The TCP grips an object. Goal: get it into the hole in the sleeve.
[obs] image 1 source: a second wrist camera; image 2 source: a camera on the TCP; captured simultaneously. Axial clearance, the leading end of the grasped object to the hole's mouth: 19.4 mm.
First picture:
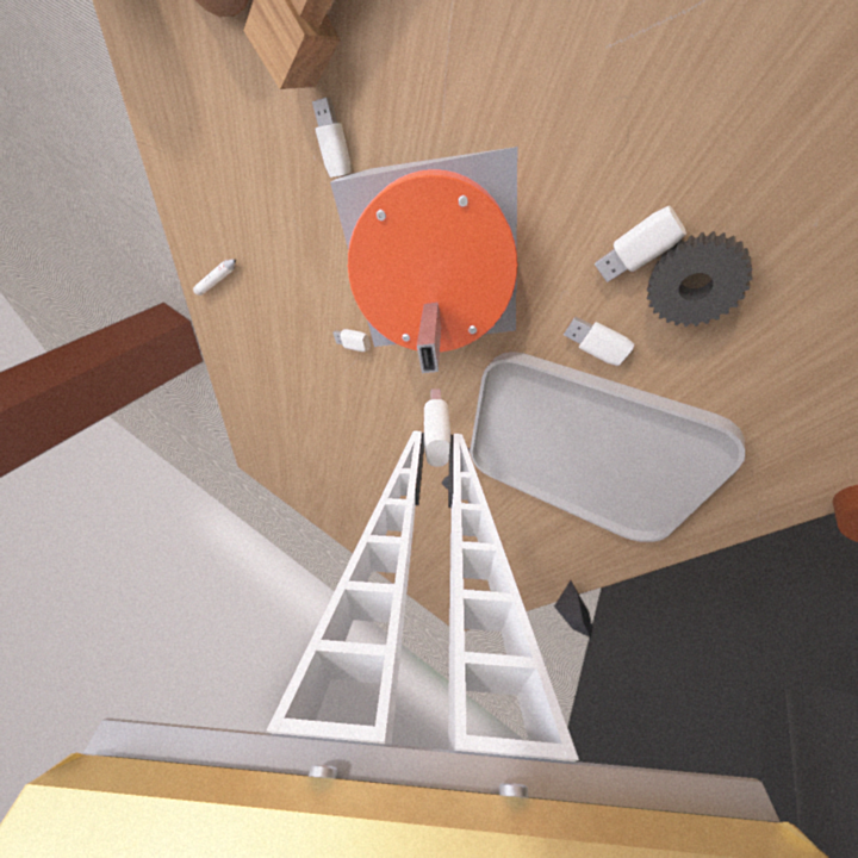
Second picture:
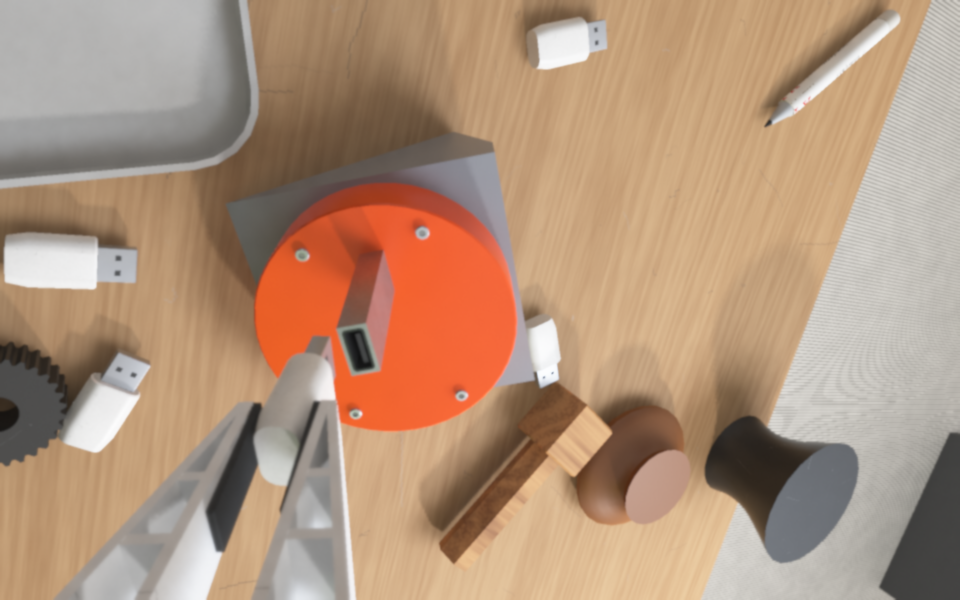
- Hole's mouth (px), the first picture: (427, 358)
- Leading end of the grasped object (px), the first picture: (435, 399)
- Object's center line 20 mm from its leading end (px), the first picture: (436, 426)
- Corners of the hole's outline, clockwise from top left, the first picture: (420, 348), (430, 347), (434, 369), (424, 370)
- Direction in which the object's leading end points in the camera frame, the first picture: [0.00, -0.65, 0.76]
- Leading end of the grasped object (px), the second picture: (324, 356)
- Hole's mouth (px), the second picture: (358, 350)
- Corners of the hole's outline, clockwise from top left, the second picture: (344, 333), (361, 329), (372, 366), (355, 369)
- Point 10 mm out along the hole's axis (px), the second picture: (353, 369)
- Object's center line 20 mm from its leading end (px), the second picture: (302, 404)
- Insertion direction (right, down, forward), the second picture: [-0.04, -0.46, 0.89]
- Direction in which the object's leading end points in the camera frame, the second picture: [0.03, -0.47, 0.88]
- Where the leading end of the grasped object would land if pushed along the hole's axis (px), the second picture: (336, 318)
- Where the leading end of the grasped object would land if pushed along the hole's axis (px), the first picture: (437, 377)
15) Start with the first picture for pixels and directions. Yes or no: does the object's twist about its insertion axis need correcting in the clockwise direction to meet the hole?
No
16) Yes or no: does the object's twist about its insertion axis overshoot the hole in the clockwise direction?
Yes
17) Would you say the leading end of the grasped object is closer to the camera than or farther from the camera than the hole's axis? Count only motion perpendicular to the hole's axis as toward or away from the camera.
Farther
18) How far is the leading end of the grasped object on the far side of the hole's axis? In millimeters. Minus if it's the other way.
+10.2
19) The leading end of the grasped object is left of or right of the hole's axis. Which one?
Right
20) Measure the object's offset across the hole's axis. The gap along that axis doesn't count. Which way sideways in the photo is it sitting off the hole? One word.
right
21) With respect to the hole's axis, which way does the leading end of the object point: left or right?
Left
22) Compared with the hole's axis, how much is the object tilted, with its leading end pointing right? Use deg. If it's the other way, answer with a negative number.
-3.9
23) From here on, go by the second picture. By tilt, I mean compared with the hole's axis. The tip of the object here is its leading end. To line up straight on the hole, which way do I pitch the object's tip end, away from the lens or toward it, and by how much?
Away from the lens, 1.7°
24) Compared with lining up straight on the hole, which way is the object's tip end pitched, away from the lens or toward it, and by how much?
Toward the lens, 1.7°
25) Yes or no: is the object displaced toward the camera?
Yes
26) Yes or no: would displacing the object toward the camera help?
No
